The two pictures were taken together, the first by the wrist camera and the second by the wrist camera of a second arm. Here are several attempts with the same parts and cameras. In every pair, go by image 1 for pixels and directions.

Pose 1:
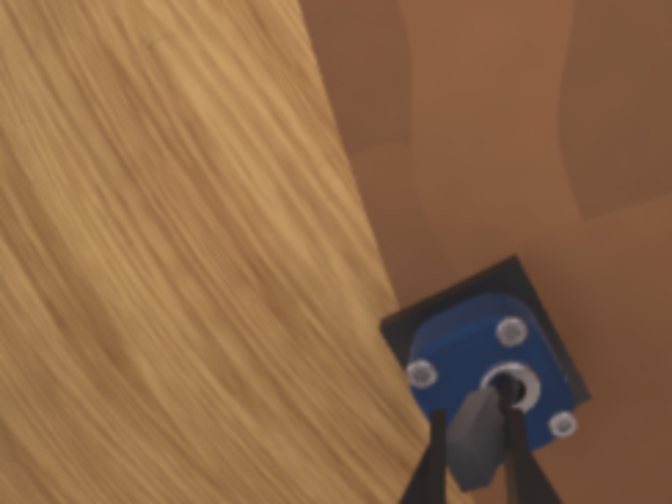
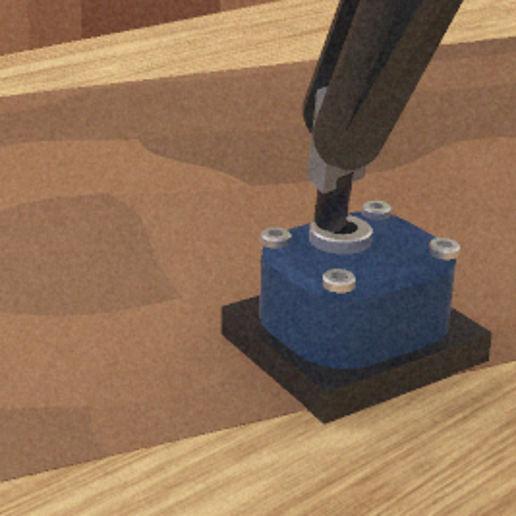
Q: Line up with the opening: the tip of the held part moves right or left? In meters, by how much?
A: Right, 0.0010 m

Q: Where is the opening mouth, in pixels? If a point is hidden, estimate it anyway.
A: (510, 391)

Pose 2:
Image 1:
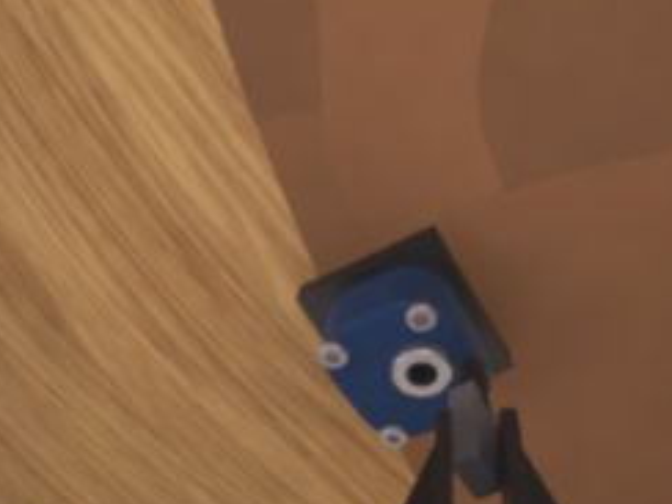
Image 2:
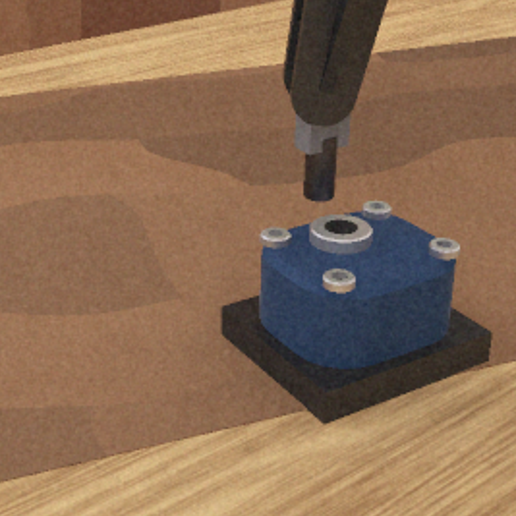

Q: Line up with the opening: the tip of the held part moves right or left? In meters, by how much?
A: Left, 0.0111 m

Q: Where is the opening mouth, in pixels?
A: (421, 374)

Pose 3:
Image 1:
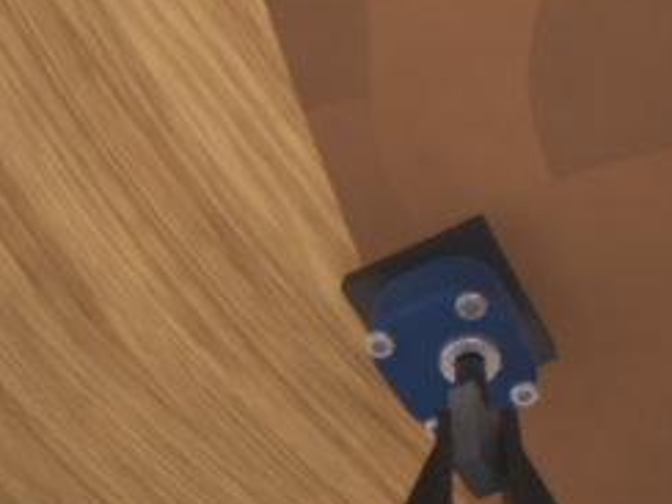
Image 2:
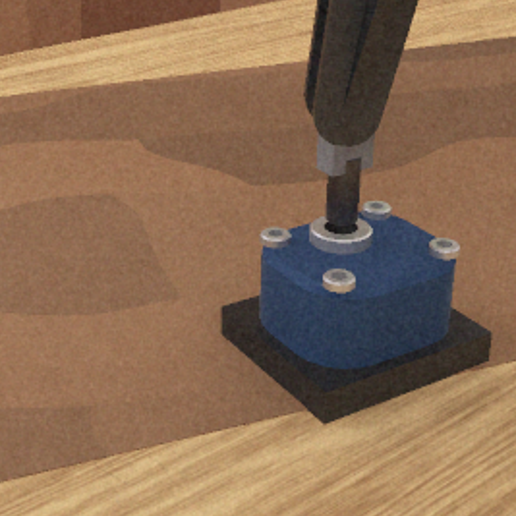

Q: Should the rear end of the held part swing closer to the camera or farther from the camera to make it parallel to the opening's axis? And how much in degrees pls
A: Farther, 0.1°

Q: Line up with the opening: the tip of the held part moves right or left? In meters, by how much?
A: 0.0000 m

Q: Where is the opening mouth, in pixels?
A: (469, 364)

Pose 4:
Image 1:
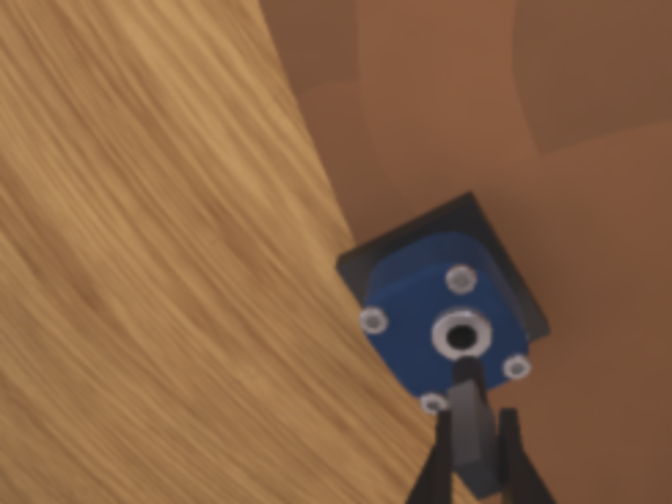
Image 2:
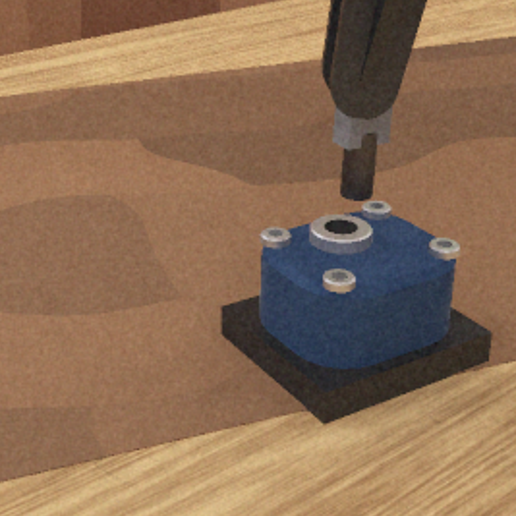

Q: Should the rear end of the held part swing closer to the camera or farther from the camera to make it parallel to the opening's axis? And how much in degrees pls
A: Closer, 1.7°

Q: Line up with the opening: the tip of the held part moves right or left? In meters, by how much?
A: Left, 0.0008 m

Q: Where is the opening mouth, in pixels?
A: (462, 337)

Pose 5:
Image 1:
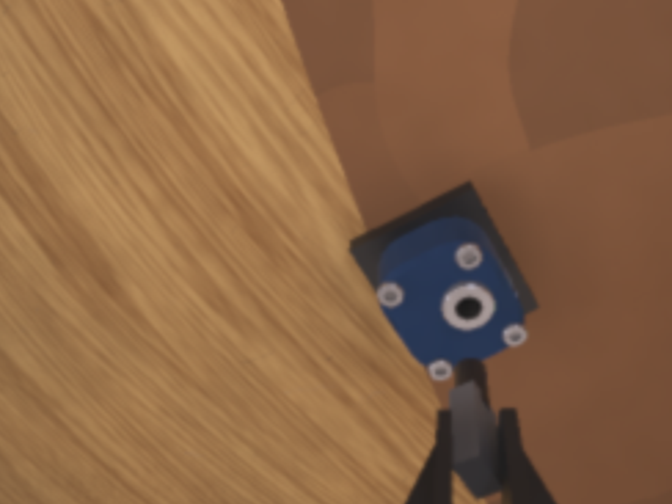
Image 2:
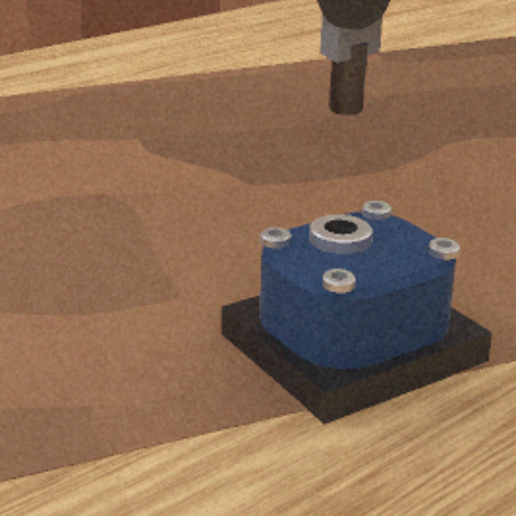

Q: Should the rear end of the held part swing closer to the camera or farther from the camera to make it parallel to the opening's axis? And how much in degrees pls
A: Farther, 1.2°

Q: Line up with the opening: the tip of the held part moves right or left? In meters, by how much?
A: Right, 0.0030 m

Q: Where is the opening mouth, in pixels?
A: (468, 308)

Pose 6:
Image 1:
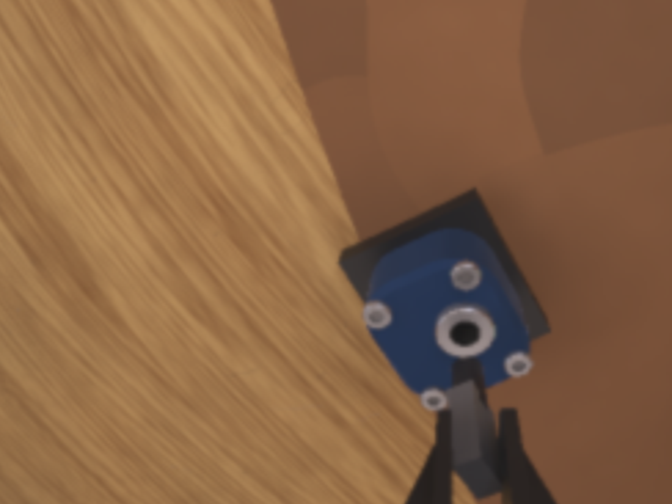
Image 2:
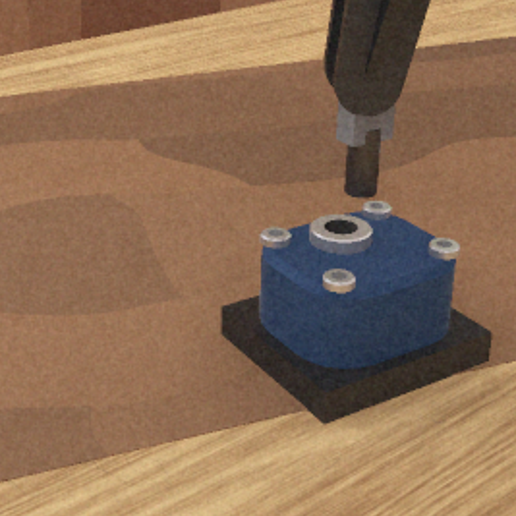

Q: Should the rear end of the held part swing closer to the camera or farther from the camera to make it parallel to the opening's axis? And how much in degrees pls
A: Closer, 0.8°

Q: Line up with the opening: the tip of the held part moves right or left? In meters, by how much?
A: Right, 0.0003 m

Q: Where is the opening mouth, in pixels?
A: (465, 334)
